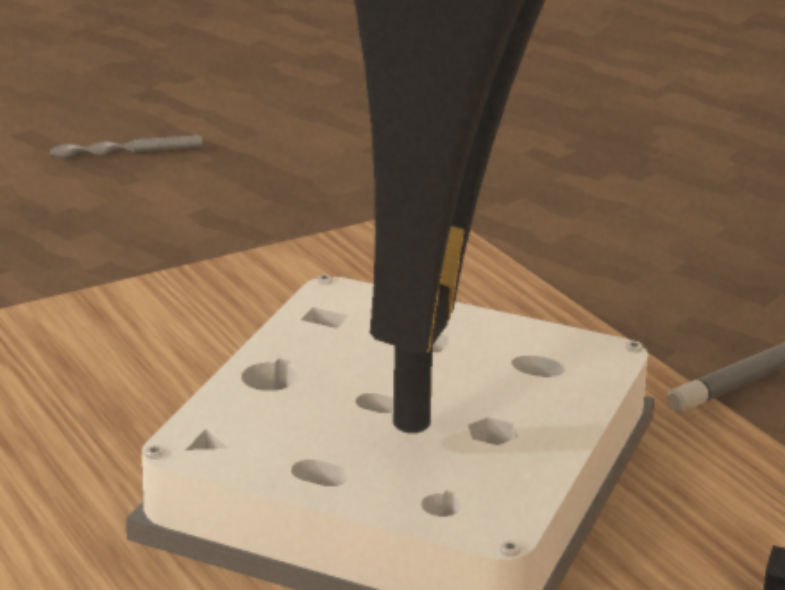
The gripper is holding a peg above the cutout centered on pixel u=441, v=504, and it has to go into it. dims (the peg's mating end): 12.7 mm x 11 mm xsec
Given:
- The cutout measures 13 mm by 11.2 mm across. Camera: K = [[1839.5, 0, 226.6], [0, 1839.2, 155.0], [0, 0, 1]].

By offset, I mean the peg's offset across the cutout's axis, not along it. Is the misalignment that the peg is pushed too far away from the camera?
Yes
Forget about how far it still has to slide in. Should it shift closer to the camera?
Yes
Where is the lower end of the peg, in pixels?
(411, 425)
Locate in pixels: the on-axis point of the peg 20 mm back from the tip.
(413, 364)
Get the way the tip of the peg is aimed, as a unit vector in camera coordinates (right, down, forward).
[0.02, 0.92, 0.38]
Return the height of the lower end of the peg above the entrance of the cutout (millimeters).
6.8 mm
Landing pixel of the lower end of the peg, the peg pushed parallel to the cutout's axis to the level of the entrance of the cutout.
(411, 445)
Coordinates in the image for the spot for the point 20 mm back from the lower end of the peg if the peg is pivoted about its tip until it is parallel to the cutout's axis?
(413, 365)
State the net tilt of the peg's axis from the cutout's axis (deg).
1.1°
